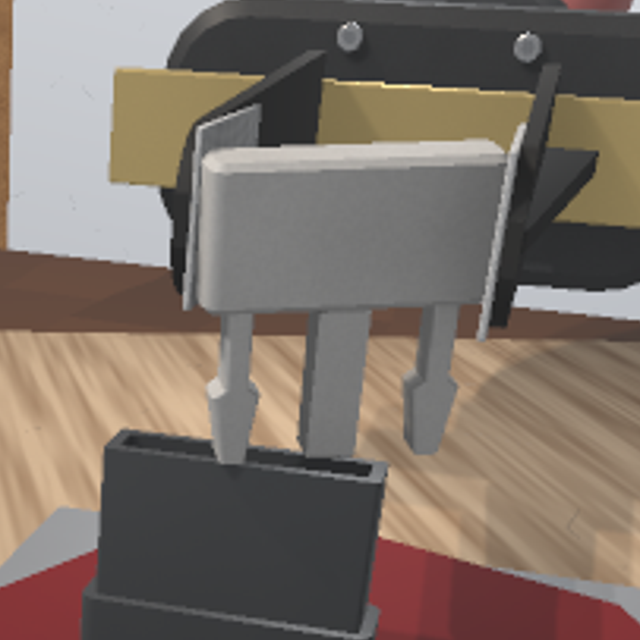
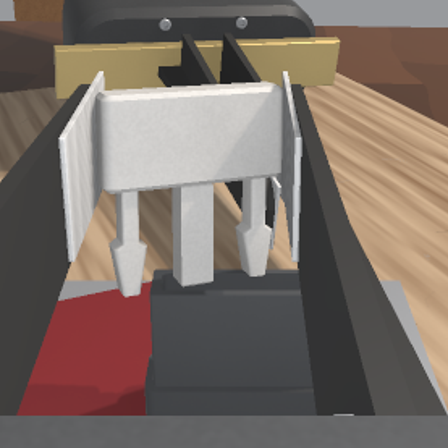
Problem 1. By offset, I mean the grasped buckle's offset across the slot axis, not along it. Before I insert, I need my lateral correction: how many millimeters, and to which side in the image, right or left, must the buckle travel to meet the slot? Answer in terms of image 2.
11 mm, right
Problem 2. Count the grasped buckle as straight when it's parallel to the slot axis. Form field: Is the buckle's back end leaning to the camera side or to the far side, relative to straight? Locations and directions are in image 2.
The back end leans 9° to the far side.
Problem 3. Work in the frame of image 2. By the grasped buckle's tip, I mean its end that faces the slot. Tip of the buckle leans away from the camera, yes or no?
No
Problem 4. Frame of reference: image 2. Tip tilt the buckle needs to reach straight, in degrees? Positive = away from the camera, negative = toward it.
+9°
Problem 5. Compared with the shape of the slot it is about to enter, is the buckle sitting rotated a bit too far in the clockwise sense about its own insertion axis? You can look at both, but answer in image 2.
No
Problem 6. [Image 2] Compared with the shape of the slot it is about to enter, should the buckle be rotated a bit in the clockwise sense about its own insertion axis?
Yes
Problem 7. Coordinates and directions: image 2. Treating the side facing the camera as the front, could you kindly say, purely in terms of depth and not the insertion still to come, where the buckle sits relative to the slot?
In front of it
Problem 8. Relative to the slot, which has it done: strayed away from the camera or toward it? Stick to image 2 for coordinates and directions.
toward
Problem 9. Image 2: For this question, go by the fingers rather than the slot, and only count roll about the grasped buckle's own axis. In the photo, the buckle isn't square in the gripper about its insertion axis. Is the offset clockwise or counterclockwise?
Counterclockwise
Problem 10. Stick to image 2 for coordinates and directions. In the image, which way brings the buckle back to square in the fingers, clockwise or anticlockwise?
clockwise
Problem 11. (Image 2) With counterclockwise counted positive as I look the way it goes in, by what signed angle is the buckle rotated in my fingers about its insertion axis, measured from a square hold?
23°
